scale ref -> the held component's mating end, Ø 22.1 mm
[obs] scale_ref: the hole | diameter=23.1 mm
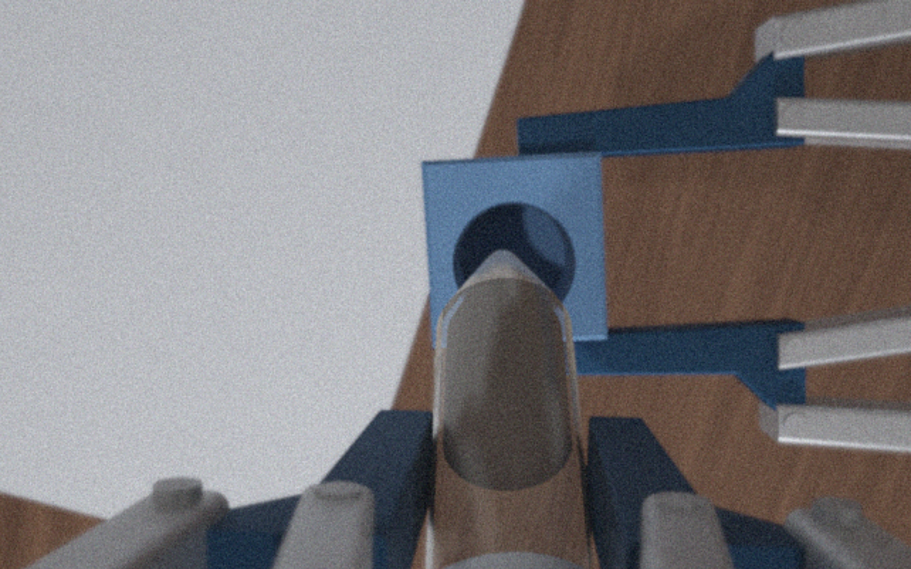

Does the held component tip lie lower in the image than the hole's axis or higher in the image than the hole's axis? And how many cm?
0.06 cm higher
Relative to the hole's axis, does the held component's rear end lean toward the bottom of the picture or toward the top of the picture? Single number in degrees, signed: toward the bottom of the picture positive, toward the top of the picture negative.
33
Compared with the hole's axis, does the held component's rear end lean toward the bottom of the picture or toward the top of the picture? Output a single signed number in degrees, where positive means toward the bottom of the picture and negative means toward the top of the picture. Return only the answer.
33
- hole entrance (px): [514, 264]
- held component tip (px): [502, 263]
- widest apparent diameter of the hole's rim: 125 px
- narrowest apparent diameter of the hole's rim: 123 px
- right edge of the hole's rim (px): [575, 264]
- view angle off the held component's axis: 35°
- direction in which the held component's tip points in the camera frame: [-0.03, -0.68, 0.73]
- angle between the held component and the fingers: 31°
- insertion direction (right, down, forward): [-0.02, -0.18, 0.98]
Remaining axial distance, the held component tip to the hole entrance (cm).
Unclear when looking along the axis: roughly 0.00 to 2.10 cm. A side view would settle it.
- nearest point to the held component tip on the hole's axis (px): [514, 266]
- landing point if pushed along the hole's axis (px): [502, 261]
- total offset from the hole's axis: 0.22 cm
